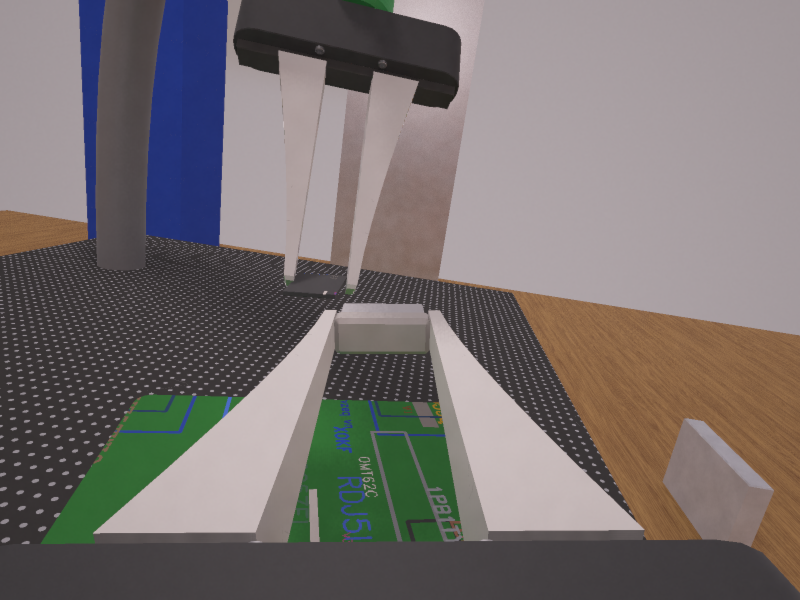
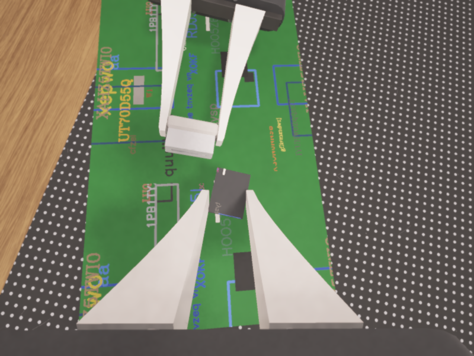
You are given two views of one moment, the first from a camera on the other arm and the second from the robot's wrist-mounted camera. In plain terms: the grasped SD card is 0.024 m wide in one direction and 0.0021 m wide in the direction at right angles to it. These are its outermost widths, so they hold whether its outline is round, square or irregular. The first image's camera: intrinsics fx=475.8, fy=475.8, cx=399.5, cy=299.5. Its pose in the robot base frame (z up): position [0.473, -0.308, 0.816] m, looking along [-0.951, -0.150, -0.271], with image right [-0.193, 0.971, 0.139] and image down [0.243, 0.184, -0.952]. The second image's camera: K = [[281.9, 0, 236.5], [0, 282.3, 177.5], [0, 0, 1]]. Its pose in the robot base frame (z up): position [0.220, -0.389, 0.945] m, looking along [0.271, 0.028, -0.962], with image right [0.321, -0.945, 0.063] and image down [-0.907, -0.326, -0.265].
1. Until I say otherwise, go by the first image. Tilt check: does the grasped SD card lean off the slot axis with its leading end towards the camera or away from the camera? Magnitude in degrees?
1° away

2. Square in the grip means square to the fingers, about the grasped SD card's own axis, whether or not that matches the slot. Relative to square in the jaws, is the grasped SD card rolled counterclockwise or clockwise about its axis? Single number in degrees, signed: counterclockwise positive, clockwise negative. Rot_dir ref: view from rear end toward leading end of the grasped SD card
-8

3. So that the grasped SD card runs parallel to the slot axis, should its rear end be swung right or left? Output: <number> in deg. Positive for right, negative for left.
-5

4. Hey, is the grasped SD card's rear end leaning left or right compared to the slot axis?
right

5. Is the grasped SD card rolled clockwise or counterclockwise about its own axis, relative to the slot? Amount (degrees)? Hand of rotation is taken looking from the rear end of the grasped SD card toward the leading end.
2° counterclockwise
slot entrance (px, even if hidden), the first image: (383, 316)
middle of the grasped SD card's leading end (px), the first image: (309, 295)
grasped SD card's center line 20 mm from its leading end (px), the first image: (319, 282)
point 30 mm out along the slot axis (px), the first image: (383, 295)
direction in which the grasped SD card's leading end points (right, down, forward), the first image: [-0.06, 0.31, -0.95]
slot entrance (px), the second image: (188, 152)
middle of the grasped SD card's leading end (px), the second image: (234, 171)
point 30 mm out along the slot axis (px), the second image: (182, 192)
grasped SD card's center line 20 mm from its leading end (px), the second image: (228, 198)
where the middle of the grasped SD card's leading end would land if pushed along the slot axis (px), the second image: (235, 157)
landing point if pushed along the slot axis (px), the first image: (305, 302)
